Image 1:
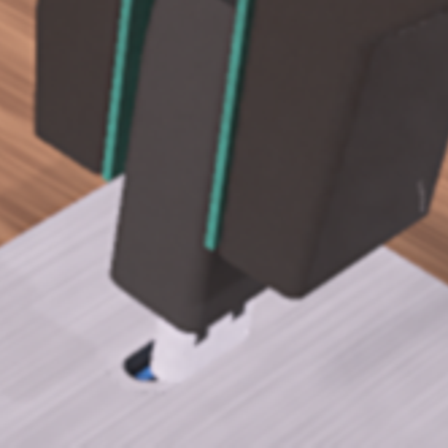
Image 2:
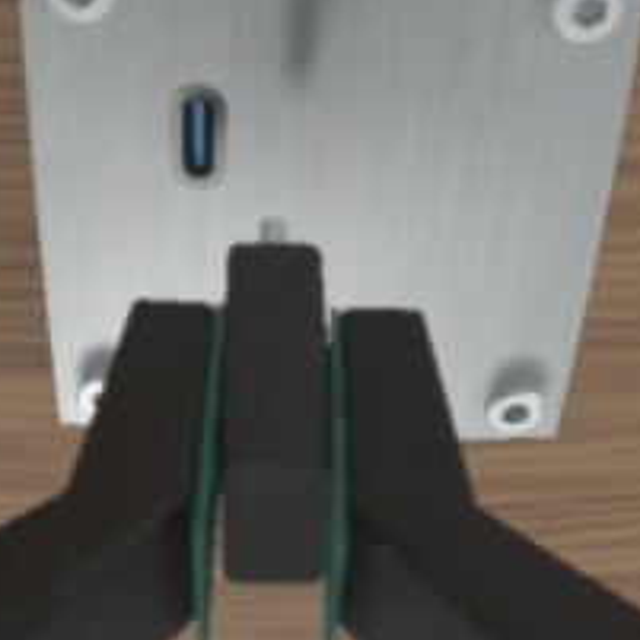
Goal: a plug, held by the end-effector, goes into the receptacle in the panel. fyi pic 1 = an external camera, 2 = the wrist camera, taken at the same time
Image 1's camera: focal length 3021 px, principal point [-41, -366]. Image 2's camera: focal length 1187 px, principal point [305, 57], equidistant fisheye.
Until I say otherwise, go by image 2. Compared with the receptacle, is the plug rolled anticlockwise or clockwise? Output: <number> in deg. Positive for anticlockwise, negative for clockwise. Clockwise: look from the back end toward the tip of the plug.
0
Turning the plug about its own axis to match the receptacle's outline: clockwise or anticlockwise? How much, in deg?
0°
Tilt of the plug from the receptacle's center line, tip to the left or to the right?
Left
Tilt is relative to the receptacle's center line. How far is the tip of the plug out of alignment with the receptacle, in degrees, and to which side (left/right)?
2 degrees, left
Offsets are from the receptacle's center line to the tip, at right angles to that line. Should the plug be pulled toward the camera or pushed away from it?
pulled
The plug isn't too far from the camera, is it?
Yes, it is.
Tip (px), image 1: [199, 353]
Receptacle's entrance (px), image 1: [172, 349]
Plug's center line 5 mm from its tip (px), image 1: [209, 293]
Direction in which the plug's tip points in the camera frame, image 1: [-0.10, 0.88, 0.47]
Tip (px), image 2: [272, 253]
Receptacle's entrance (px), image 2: [198, 137]
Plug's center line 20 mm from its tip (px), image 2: [273, 413]
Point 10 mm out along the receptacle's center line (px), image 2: [188, 199]
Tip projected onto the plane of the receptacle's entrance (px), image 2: [275, 202]
